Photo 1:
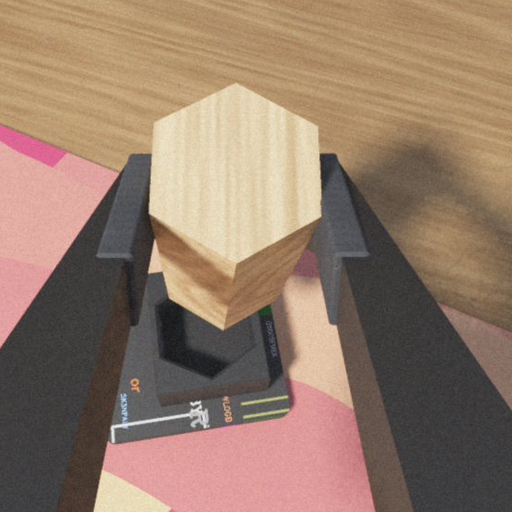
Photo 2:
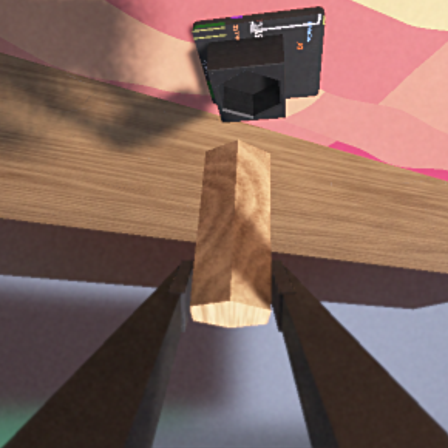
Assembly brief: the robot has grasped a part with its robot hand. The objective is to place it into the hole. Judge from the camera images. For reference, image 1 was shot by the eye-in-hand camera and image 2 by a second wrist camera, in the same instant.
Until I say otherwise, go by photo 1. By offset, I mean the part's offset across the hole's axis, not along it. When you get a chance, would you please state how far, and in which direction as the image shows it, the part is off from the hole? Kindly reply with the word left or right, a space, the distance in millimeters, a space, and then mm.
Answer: right 6.4 mm
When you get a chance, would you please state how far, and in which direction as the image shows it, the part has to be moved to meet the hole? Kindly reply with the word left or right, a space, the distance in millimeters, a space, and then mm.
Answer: left 6.4 mm
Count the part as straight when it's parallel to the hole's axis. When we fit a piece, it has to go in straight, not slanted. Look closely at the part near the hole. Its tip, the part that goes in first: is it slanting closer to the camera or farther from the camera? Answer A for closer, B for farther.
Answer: B
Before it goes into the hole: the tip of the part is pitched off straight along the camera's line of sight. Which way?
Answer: Away from the lens
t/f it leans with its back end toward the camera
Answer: true
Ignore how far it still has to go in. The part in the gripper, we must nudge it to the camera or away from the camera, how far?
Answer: To the camera, 4.1 mm.
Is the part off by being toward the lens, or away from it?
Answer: Away from the lens, 4.1 mm.
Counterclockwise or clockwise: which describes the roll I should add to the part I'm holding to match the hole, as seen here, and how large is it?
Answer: Counterclockwise, 9°.
